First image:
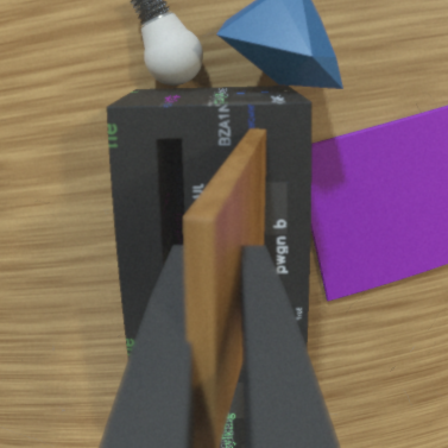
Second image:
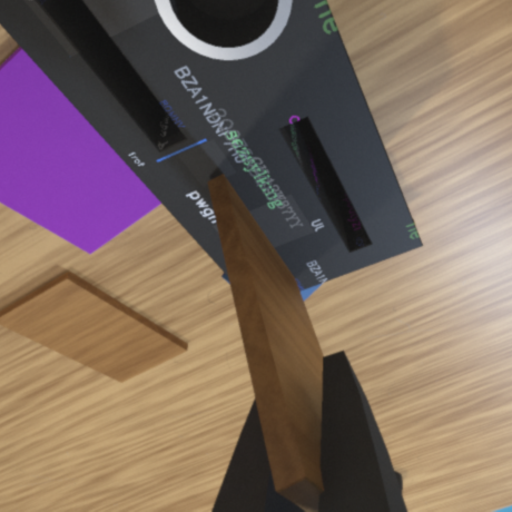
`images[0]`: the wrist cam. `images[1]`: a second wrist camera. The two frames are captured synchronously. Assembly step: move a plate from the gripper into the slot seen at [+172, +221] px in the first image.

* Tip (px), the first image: [256, 208]
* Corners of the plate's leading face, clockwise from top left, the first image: [250, 128], [266, 129], [262, 280], [248, 279]
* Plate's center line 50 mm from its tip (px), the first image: [224, 294]
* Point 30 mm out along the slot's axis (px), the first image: [161, 267]
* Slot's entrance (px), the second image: [331, 193]
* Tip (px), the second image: [256, 235]
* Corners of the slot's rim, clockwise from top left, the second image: [279, 129], [307, 117], [371, 243], [349, 252]
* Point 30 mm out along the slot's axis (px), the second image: [352, 289]
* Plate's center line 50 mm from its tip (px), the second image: [310, 409]
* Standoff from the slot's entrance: 0.0006 m
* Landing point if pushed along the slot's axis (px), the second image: [256, 234]
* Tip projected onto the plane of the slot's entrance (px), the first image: [256, 207]

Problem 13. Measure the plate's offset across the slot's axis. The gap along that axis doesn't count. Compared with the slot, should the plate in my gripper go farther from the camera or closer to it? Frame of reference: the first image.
It should go farther from the camera.

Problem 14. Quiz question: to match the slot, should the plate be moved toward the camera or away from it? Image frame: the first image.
Away from it

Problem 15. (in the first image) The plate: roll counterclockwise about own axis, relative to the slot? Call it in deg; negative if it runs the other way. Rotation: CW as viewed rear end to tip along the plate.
-2

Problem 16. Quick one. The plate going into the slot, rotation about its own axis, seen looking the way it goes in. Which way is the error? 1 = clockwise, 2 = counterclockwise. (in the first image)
1

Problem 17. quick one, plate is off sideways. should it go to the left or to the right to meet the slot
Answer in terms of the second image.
to the right
